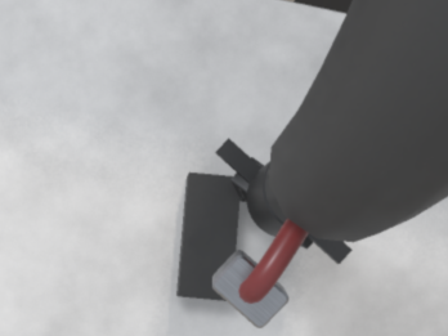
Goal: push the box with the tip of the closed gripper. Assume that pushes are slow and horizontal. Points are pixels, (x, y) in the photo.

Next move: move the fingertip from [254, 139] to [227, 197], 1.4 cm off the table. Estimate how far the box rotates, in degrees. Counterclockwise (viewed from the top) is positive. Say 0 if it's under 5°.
0
